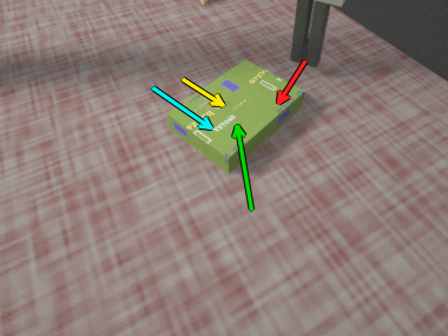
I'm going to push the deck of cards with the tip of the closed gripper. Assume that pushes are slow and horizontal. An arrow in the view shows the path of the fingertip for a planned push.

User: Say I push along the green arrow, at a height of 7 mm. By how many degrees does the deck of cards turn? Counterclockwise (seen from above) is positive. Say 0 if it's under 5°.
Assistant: -24
